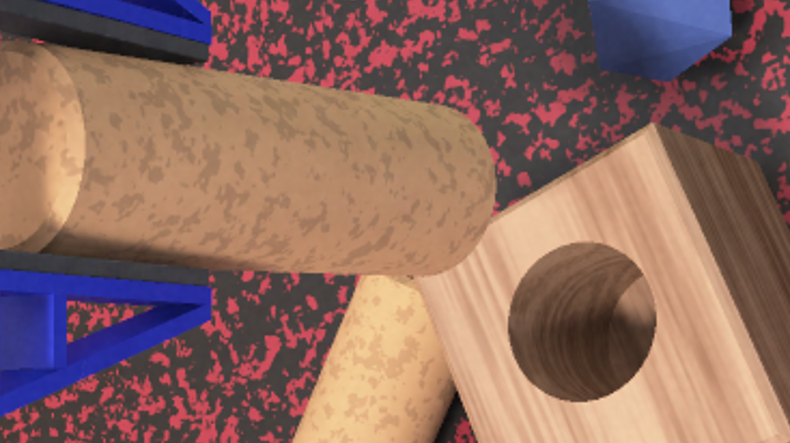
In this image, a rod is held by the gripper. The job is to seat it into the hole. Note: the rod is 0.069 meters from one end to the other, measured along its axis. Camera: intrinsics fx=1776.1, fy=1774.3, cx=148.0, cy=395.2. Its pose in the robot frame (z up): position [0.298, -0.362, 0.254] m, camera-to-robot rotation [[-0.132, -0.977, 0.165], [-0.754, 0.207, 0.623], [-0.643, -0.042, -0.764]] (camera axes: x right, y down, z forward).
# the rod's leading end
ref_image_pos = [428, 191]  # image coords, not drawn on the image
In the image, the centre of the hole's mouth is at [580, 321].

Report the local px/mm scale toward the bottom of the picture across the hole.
7.6
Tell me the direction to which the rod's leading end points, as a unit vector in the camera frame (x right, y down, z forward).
[0.70, -0.03, 0.71]
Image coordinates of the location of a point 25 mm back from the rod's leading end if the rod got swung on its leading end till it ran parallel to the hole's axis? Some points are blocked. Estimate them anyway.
[311, 162]
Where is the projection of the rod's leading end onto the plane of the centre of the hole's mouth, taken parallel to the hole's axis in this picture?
[542, 219]
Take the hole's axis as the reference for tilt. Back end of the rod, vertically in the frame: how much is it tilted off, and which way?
5°, down
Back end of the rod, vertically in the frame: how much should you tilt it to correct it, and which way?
5°, up
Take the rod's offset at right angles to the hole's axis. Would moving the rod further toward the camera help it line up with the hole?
Yes
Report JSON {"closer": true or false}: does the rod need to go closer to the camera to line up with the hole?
{"closer": true}
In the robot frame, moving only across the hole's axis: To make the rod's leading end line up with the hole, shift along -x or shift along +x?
-x
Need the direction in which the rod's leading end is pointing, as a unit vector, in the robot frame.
[0.05, -0.09, -0.99]
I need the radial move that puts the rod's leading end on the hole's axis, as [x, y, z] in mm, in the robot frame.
[-14.9, -2.8, 0.0]
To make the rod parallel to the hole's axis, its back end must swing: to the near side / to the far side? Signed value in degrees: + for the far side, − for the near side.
-3
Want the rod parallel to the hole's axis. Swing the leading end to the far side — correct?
yes
